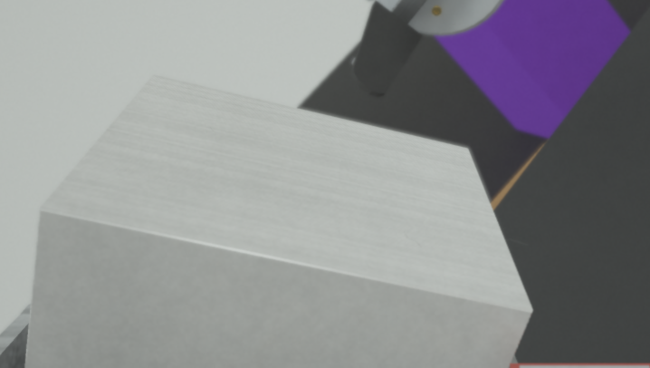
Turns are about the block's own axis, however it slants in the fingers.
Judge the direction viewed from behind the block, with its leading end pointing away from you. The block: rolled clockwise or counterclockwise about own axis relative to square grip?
Clockwise

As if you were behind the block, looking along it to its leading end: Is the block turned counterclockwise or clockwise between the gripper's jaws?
Clockwise

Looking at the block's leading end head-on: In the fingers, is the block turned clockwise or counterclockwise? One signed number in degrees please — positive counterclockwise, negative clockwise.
15

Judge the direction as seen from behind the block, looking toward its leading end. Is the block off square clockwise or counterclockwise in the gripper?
Clockwise
